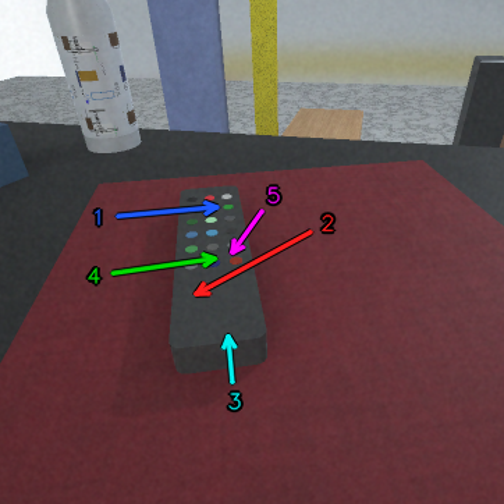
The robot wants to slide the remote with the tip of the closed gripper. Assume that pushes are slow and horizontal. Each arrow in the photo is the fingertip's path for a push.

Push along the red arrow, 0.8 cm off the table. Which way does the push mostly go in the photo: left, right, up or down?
left

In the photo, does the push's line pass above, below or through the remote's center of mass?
Below it

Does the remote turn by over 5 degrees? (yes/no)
yes
